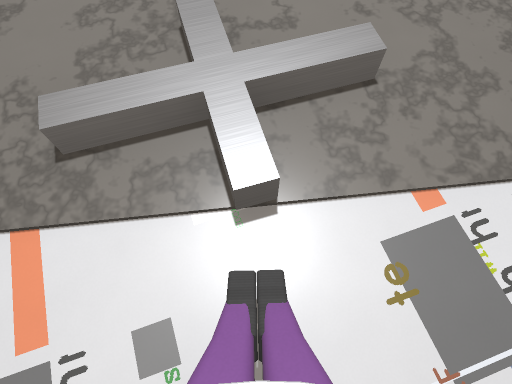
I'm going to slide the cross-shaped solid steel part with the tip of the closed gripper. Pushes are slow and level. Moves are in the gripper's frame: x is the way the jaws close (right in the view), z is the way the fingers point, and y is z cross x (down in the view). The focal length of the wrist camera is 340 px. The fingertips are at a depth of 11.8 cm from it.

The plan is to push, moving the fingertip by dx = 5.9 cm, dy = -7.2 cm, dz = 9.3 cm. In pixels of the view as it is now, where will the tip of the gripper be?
(370, 38)

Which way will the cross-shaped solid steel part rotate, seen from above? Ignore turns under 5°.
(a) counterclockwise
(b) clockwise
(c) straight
a
